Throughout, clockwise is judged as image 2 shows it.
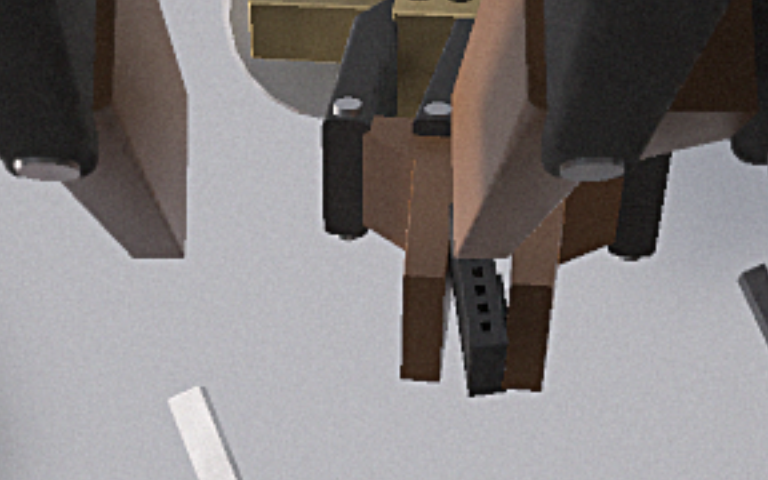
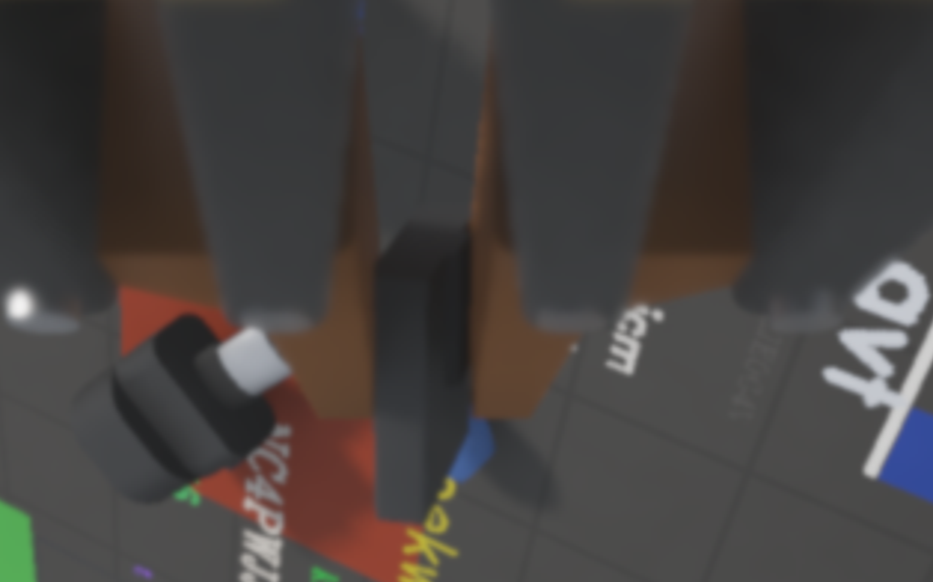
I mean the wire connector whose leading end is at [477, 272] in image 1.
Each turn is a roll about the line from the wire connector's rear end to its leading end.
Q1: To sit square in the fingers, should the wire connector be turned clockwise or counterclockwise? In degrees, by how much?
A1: Counterclockwise, 13°
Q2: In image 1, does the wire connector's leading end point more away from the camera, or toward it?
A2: Toward
